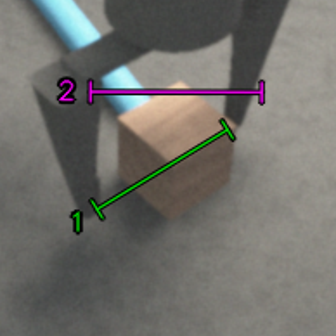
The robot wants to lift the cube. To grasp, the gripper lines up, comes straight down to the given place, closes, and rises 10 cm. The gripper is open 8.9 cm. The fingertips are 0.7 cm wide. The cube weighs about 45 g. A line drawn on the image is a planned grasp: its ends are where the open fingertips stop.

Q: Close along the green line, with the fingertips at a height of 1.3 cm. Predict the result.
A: It's held firmly, and lifts cleanly.
